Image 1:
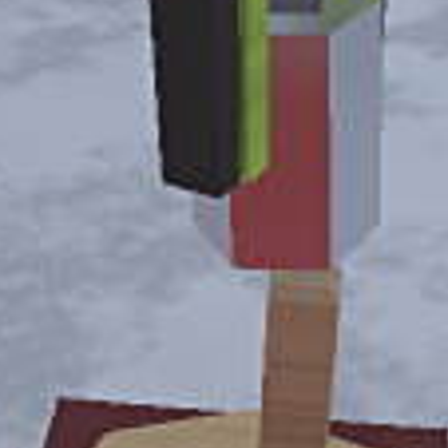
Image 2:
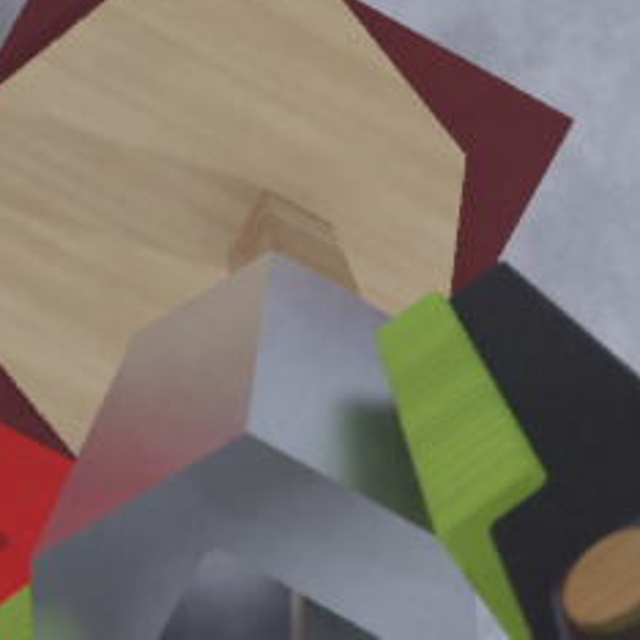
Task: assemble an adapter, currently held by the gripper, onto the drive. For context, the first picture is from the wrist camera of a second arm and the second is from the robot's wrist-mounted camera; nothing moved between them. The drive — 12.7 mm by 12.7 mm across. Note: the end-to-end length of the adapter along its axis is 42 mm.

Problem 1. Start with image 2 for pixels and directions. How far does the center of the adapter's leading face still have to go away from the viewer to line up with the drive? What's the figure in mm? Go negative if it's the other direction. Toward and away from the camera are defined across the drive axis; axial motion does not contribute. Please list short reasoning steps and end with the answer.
Image 2: leading end at (276, 410), drive at (310, 378)
Image 1: leading end at (286, 224), drive at (306, 272)
Let g be the gap along the axis, d the offset away from image 2's camera, and s the offset to the right in image 2
s ≈ -3.9 mm
In image 2 it looks 2.1 mm out along the axis: 0.36 g + 0.93 d + 0.04 s = 2.1
In image 1 it looks 7.9 mm out along the axis: 0.85 g - 0.42 d + 0.33 s = 7.9
Solving: g = 10.1 mm, d = -1.5 mm
So: 1.5

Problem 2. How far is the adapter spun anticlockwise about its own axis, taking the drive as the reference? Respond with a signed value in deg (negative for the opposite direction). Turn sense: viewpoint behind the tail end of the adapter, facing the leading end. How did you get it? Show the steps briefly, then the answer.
Across its leading end, its midline runs from (143, 336) to (410, 484)
Matched to the drive, that would run from (144, 335) to (409, 485)
So it's rolled about 0°
So: 0

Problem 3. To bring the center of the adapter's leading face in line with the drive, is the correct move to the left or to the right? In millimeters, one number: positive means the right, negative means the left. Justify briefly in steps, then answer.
Leading end at (276, 410), drive at (310, 378)
Gap along the axis ≈ 10.2 mm
Pushed straight on, it lands at (271, 372)
Its miss has a component of 37.0 px to the left
Scale that way ≈ 9.38 px/mm
Offset = 37.0 / 9.38 = 3.9 mm
So: 3.9

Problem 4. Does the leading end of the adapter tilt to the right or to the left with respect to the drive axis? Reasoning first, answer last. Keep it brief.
Leading end at (276, 410)
30 mm back along its center line: (262, 579)
If it were straight, that would be at (298, 577)
The difference has a component of 36.1 px to the left
At about 13.96 px/mm, that's 36.1 / 13.96 = 2.6 mm
Its tail end leans asin(2.6 / 30) = 5° that way, so its leading end points to the right
So: right

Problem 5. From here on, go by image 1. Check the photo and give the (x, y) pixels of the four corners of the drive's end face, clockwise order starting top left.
(278, 254), (337, 259), (335, 291), (274, 286)

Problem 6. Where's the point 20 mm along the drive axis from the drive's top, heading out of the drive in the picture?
(313, 171)

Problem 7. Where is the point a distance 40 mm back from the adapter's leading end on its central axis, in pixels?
(280, 7)

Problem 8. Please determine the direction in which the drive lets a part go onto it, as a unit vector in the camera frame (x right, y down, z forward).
[-0.04, 0.84, 0.54]

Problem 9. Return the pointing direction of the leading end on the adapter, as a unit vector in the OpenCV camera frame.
[0.03, 0.82, 0.57]

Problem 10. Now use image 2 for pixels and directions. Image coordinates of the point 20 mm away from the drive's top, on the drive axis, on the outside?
(328, 461)

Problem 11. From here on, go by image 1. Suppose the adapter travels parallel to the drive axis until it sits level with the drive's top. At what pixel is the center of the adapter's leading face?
(283, 275)
